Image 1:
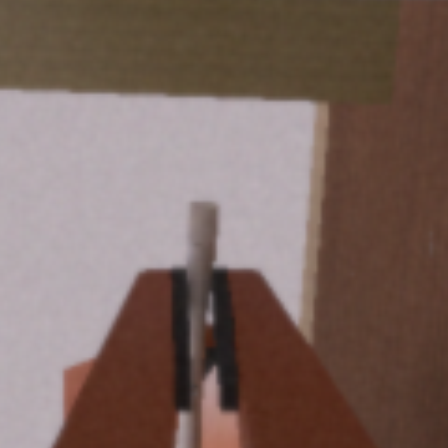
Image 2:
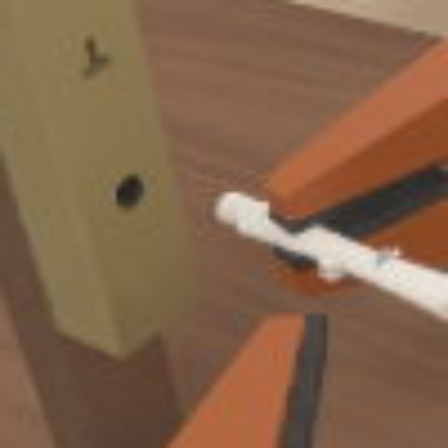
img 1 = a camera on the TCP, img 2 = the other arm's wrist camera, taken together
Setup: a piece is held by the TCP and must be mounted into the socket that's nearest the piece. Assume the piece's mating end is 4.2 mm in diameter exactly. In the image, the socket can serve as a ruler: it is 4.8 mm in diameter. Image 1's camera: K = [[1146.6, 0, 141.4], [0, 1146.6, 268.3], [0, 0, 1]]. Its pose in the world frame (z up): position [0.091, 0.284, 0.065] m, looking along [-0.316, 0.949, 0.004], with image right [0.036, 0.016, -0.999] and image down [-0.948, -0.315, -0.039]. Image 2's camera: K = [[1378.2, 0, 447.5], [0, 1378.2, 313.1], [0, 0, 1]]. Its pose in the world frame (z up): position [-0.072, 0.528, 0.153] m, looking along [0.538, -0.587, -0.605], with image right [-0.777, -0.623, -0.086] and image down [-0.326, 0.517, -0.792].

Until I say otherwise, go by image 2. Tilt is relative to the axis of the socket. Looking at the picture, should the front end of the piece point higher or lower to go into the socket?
lower

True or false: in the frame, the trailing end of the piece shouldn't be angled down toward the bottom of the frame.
True

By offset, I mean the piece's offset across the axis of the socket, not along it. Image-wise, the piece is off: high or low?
High

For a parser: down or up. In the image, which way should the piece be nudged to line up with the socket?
down

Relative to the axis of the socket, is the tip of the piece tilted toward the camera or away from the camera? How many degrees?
Away, 3°

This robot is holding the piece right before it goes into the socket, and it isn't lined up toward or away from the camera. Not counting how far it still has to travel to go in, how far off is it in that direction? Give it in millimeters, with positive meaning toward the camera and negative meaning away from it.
-2.6 mm

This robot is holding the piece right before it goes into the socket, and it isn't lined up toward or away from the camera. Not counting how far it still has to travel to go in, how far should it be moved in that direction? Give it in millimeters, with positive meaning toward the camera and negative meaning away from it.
+2.6 mm
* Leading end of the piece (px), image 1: [203, 204]
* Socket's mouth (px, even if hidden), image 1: [208, 91]
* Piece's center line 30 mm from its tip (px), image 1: [191, 407]
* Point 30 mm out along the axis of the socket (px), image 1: [197, 305]
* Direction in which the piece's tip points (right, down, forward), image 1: [0.04, -0.95, -0.32]
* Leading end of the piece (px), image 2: [228, 207]
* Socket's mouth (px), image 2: [129, 192]
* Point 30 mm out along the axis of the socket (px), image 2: [299, 253]
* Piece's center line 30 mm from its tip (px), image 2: [402, 278]
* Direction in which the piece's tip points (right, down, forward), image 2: [-0.77, -0.33, 0.55]
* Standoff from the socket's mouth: 14.8 mm
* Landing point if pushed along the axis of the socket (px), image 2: [148, 179]
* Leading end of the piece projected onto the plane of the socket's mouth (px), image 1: [209, 94]
